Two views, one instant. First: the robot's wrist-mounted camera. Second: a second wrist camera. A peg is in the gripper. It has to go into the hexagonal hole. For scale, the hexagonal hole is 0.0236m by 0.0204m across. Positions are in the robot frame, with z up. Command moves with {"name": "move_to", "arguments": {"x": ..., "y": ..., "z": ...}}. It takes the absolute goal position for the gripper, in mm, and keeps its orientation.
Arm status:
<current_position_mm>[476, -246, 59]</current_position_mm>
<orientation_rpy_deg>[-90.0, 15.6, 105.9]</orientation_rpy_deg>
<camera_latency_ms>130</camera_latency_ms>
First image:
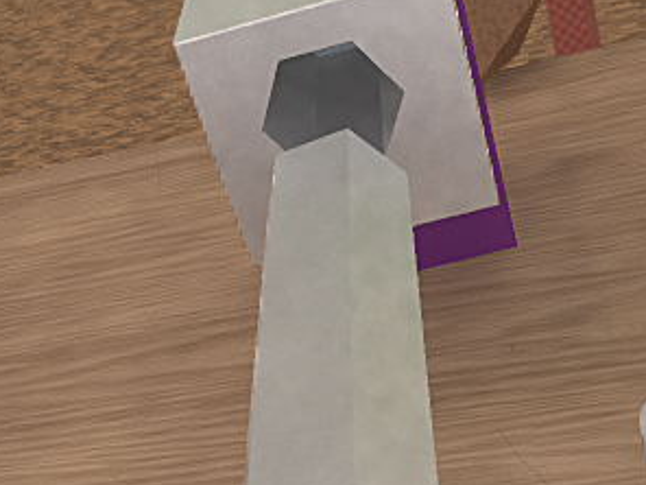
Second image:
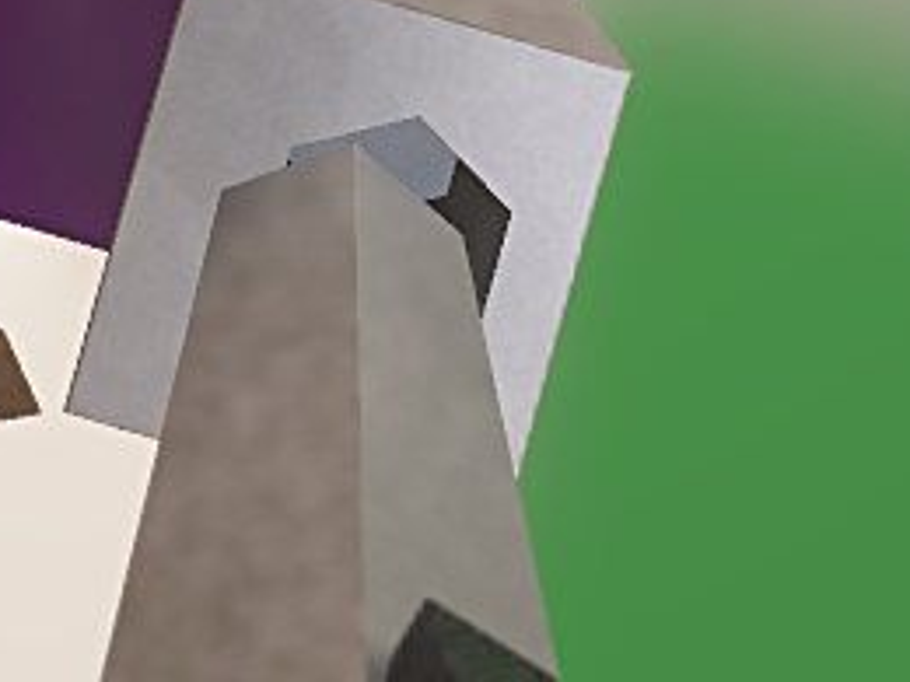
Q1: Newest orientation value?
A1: [-90.0, 15.6, 105.9]
